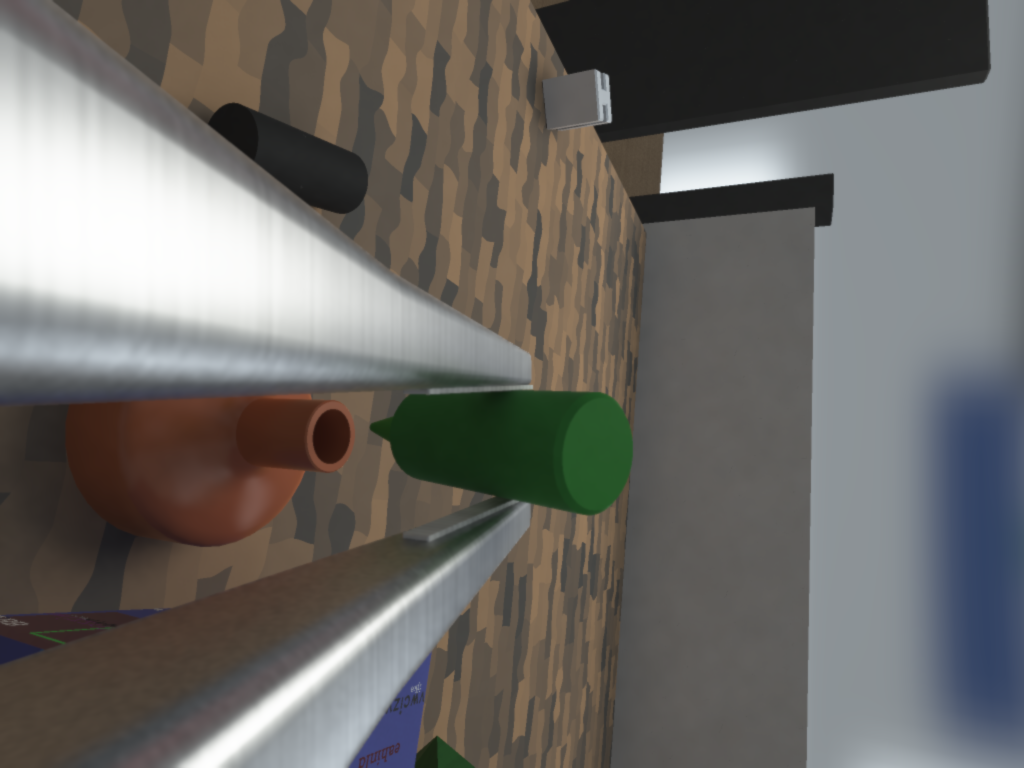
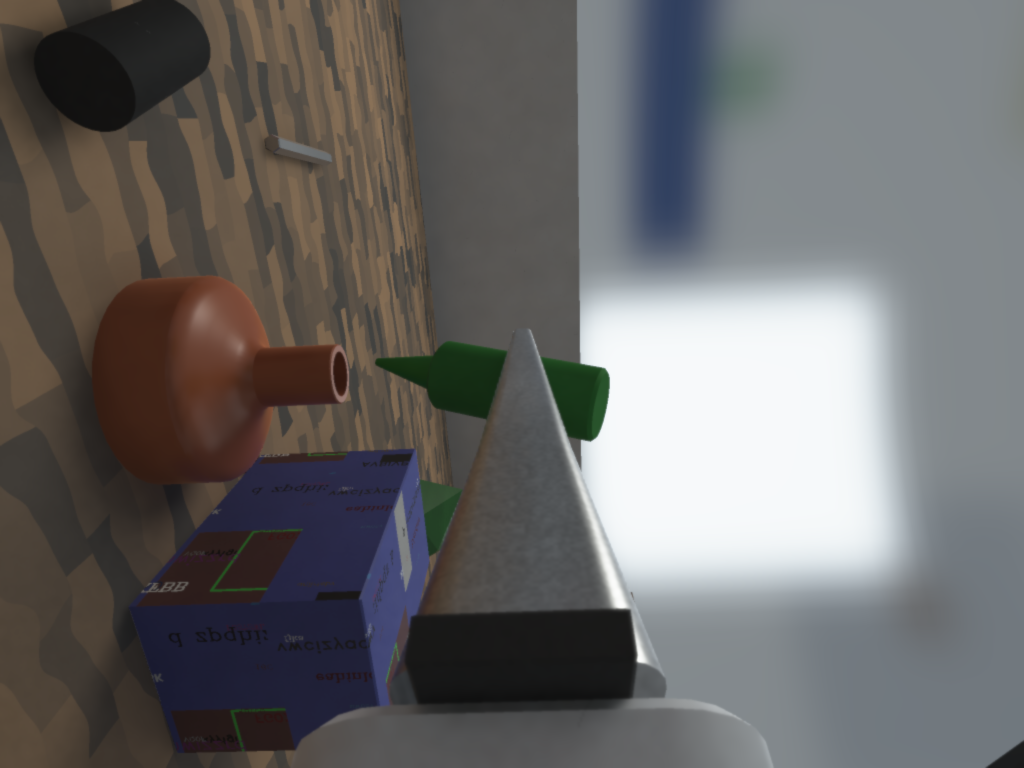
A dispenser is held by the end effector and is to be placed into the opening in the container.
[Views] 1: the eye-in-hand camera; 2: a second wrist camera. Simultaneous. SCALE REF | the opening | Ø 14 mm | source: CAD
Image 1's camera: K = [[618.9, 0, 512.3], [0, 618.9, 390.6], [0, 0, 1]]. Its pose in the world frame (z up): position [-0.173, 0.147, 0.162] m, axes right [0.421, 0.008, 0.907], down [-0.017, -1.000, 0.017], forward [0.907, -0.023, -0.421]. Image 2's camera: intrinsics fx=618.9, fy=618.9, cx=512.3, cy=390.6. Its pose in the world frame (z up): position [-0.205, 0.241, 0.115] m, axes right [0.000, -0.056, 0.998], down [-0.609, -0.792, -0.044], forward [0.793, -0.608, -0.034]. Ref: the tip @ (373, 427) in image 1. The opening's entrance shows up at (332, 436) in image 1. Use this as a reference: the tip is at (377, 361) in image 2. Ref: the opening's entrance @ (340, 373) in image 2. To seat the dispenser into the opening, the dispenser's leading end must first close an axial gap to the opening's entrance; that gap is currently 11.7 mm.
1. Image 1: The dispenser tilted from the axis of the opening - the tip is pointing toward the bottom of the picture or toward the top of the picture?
Up
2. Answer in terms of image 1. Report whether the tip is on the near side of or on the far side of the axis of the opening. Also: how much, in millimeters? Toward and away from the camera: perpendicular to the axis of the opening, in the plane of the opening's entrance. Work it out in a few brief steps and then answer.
Image 1: tip at (373, 427), opening at (332, 436)
Image 2: tip at (377, 361), opening at (340, 373)
Let g be the gap along the axis, d the offset away from image 1's camera, and s the offset downward in image 1
s ≈ -2.9 mm
In image 1 it looks 9.7 mm out along the axis: 0.76 g + 0.65 d + 0.01 s = 9.7
In image 2 it looks 11.1 mm out along the axis: 0.95 g + 0.26 d + 0.14 s = 11.1
Solving: g = 11.8 mm, d = 1.2 mm
Answer: Far side, 1.2 mm
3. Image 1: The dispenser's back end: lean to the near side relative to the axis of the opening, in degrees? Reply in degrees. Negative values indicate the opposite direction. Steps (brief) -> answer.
If it were straight, the dispenser would be seen about 53° from end-on
It's seen about 31° from end-on
Its back end leans 53 - 31 = 22° to the near side, so its tip points to the far side
Answer: 22
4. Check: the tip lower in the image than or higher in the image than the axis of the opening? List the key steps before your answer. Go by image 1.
Tip at (373, 427), opening at (332, 436)
Gap along the axis ≈ 11.7 mm
Pushed straight in, it lands at (336, 425)
Its miss has a component of 11.4 px toward the top of the picture
Scale that way ≈ 3.95 px/mm
Offset = 11.4 / 3.95 = 2.9 mm
Answer: Higher
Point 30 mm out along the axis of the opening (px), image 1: (433, 442)
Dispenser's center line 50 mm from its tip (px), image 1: (513, 443)
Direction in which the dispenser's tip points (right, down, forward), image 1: [-0.69, -0.02, 0.73]
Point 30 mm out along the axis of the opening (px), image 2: (437, 369)
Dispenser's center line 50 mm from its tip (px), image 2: (529, 391)
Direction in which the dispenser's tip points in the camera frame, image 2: [-0.93, -0.18, 0.33]
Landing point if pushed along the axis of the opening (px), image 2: (339, 363)
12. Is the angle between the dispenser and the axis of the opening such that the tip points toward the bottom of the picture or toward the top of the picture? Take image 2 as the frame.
Up
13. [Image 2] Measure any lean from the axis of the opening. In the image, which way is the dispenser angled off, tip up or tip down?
Tip up
